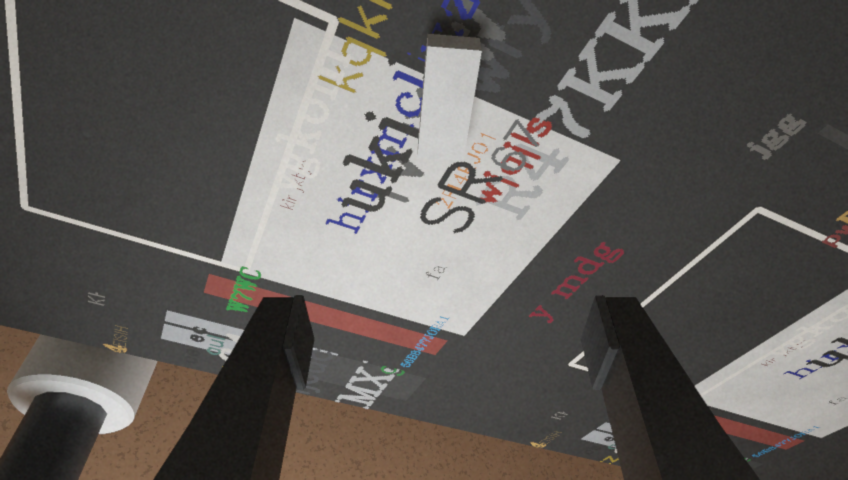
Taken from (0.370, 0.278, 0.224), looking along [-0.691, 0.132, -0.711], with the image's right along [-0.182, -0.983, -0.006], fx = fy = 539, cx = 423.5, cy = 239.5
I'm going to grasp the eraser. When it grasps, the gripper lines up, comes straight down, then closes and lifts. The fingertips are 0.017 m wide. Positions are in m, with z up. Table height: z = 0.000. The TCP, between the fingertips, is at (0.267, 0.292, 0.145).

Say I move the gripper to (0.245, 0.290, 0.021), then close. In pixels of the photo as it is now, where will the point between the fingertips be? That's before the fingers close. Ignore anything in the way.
(452, 113)

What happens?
The fingers miss it, and close on air.

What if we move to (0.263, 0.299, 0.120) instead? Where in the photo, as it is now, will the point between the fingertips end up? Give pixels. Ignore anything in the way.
(422, 253)

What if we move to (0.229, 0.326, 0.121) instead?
(359, 337)

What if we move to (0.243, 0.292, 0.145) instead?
(461, 370)

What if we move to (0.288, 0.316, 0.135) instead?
(327, 238)
